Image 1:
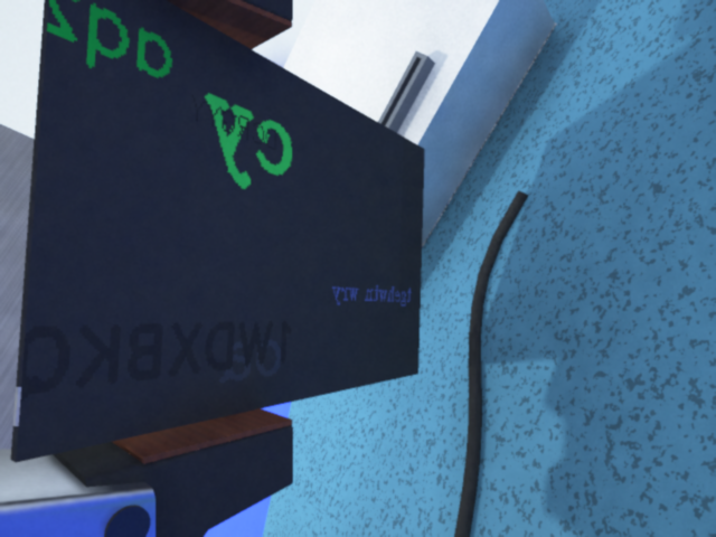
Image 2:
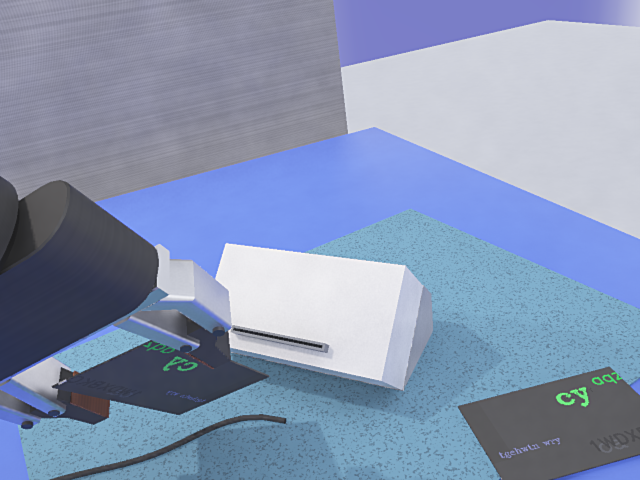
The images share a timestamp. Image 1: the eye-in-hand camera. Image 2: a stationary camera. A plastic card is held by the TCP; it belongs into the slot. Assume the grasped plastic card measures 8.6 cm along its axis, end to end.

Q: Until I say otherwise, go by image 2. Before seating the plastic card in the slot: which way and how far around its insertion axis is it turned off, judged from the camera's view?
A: counterclockwise 33°
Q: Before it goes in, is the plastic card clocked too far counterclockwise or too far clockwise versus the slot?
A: counterclockwise
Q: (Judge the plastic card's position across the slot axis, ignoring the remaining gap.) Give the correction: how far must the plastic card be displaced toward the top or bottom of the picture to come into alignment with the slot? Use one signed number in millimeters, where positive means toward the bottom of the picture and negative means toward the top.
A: -35.9 mm
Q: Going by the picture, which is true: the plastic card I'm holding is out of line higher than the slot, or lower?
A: lower
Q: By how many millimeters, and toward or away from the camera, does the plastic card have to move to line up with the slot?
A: 13.0 mm toward the camera.
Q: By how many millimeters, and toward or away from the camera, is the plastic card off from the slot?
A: 13.0 mm away from the camera.
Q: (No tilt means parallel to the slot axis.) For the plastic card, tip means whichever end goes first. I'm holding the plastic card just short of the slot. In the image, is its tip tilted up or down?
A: Down
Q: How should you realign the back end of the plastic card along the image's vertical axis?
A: Tilt it down
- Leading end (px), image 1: (420, 260)
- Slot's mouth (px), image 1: (369, 149)
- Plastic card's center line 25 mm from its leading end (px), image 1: (362, 249)
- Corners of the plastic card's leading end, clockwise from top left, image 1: (421, 155), (425, 154), (419, 367), (415, 367)
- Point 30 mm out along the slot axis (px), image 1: (303, 118)
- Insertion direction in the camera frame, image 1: [0.53, 0.05, 0.85]
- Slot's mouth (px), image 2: (276, 337)
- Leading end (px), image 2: (223, 395)
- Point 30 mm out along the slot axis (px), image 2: (247, 325)
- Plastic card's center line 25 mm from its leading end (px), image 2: (195, 387)
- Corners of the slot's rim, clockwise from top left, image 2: (234, 327), (321, 345), (320, 348), (233, 330)
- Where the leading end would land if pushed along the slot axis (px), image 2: (233, 397)
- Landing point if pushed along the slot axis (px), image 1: (437, 262)
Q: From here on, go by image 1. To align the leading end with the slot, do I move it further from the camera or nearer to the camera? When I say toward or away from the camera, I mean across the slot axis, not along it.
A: Further
